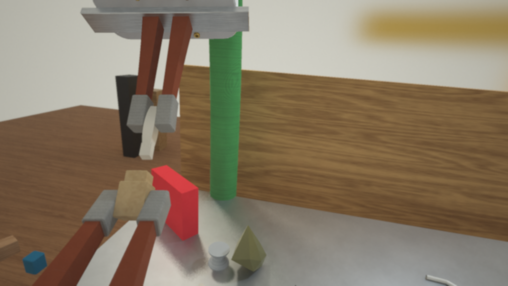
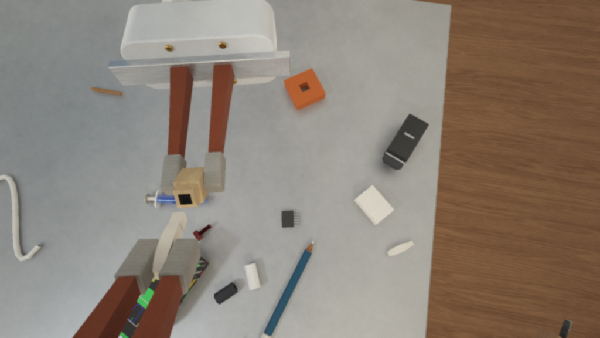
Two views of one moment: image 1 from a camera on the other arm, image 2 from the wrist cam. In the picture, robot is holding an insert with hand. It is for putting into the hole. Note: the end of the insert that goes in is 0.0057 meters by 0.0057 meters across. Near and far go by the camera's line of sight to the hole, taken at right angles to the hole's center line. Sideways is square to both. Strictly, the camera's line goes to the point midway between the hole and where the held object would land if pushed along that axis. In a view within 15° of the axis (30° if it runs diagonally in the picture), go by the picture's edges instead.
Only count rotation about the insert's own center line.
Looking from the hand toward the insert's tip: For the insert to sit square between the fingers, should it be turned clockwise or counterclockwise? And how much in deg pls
4° clockwise
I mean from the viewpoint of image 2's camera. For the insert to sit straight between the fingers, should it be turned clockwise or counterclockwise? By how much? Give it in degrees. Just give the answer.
4° clockwise
